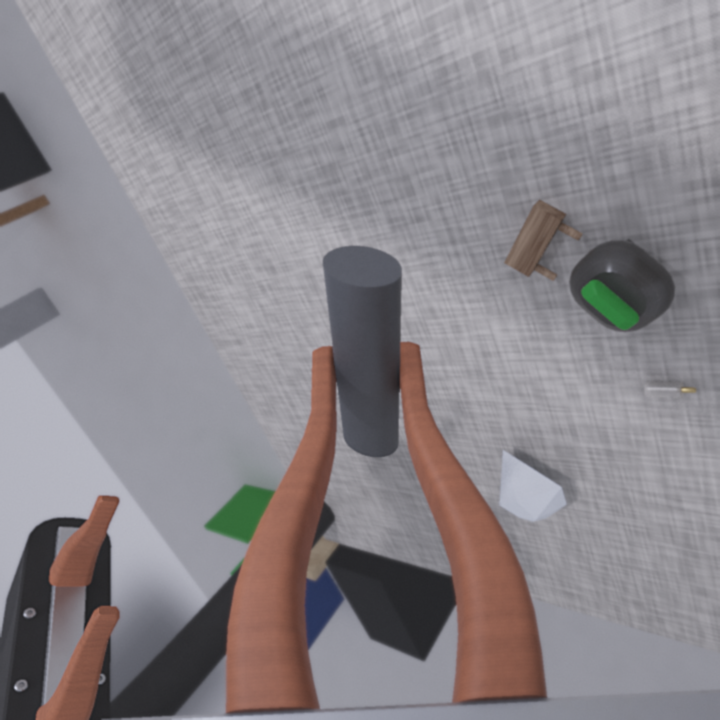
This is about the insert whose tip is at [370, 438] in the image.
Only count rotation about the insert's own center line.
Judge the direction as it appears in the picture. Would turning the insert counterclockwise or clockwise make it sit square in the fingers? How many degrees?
25.9 degrees counterclockwise
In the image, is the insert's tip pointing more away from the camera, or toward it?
Away
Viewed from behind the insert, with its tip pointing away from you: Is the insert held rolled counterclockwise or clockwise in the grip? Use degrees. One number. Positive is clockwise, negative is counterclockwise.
25.9
